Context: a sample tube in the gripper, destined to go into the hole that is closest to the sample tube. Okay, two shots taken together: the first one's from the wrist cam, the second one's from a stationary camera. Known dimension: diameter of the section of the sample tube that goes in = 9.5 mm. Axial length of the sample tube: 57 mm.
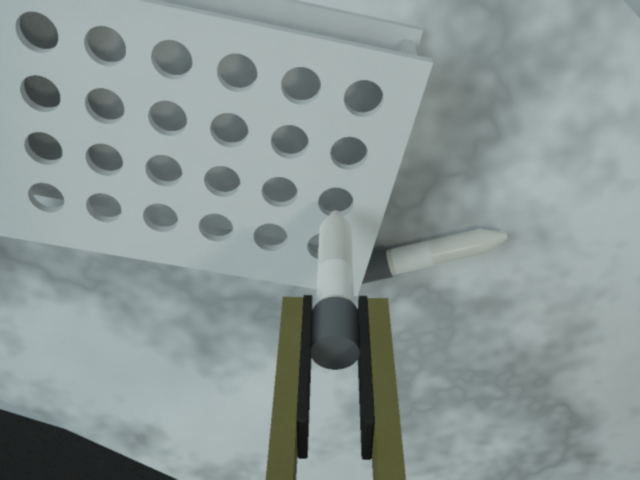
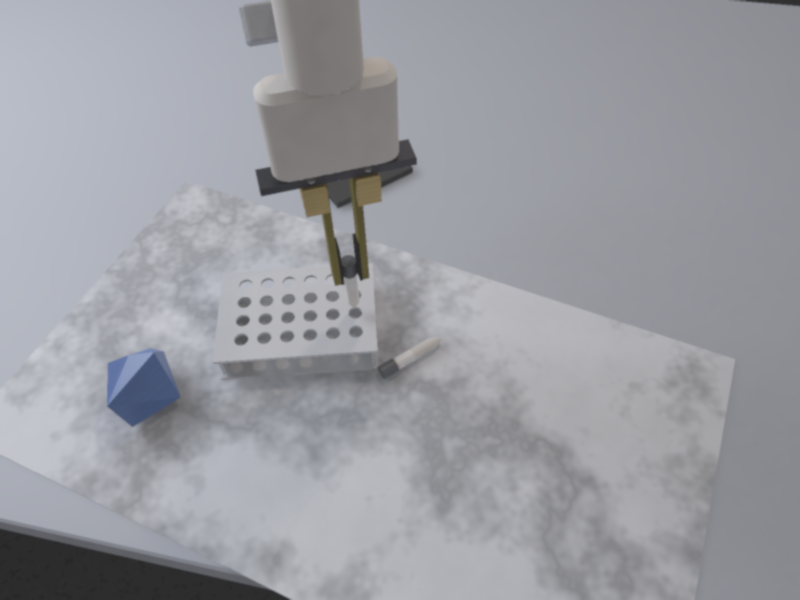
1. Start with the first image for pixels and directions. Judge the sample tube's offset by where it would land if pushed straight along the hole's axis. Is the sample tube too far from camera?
No
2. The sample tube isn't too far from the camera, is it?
No, it isn't.
